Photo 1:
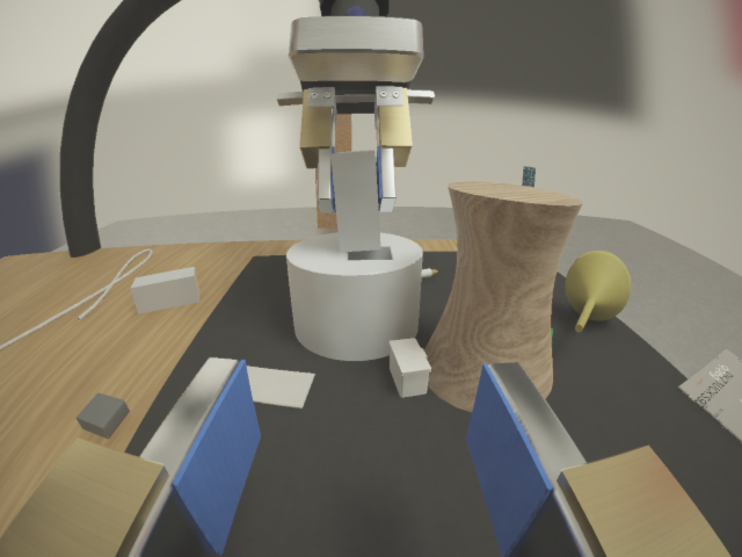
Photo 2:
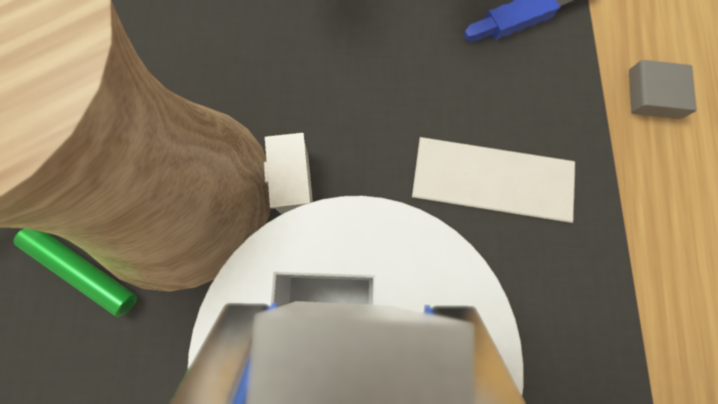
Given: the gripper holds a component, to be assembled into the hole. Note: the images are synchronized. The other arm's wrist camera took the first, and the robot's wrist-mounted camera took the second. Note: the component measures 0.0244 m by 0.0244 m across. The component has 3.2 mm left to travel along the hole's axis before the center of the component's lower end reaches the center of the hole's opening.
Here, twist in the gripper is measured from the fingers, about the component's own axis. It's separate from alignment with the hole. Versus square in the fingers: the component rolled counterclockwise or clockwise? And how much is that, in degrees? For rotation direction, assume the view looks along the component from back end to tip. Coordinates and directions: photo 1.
clockwise, 2°
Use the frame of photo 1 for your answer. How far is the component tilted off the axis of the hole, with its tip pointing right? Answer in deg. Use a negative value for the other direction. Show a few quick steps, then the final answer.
Tip at [360, 244]
50 mm back along its center line: [354, 164]
If it were straight, that would be at [359, 164]
The difference has a component of 5.3 px left
At about 1.7 px/mm, that's 5.3 / 1.7 = 3.1 mm
Its back end leans asin(3.1 / 50) = 4° that way, so its tip points right
So: 4
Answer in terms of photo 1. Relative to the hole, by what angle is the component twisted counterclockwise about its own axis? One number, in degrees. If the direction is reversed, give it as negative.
-1
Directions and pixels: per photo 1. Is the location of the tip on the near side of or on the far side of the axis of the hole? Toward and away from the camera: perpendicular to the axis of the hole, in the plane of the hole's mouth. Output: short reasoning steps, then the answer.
Tip at [360, 244], hole at [369, 252]
Gap along the axis ≈ 3.2 mm
Pushed straight in, it lands at [360, 249]
Its miss has a component of 3.0 px to the far side
Scale that way ≈ 0.5 px/mm
Offset = 3.0 / 0.5 = 6.0 mm
So: far side
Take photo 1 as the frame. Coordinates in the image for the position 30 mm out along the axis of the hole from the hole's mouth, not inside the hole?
[369, 204]
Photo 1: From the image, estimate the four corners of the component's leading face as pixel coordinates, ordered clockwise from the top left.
[342, 240], [379, 238], [381, 249], [340, 252]
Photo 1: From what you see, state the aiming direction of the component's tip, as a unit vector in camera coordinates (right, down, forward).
[0.07, 0.92, 0.39]
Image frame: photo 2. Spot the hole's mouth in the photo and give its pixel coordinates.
[321, 327]
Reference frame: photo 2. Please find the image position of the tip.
[341, 353]
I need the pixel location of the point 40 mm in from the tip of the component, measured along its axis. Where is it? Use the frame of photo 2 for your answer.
[351, 396]
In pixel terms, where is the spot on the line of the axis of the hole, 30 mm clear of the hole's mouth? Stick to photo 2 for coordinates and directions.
[310, 342]
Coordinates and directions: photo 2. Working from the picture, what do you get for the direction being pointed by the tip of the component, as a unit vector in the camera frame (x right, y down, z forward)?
[-0.08, 0.22, 0.97]
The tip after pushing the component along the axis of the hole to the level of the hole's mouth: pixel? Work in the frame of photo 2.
[341, 351]
